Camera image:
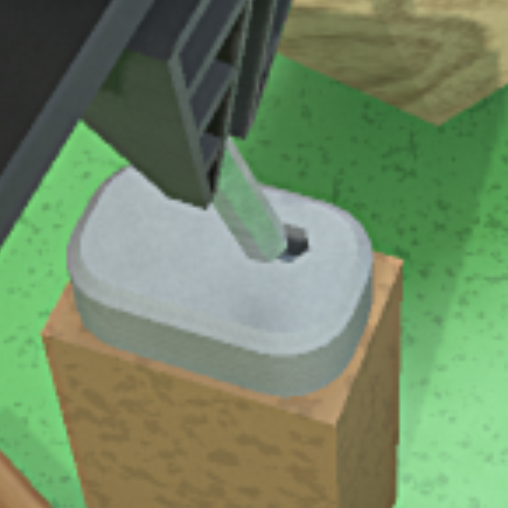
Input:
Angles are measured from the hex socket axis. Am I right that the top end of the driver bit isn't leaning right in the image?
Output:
Yes
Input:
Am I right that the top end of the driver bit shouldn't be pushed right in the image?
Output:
No
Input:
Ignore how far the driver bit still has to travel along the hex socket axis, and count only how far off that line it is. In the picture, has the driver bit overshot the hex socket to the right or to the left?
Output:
It has overshot to the left.
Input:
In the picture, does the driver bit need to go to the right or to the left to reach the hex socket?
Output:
It needs to go to the right.
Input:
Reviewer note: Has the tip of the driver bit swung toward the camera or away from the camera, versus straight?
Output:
The tip has swung 9° away from the camera.
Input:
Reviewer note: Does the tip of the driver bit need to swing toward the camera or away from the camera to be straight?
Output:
The tip needs to swing 9° toward the camera.
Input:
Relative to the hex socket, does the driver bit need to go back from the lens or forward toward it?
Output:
Back from the lens, 5.1 mm.
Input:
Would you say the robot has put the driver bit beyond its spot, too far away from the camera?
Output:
No
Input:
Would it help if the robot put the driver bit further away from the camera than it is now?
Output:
Yes
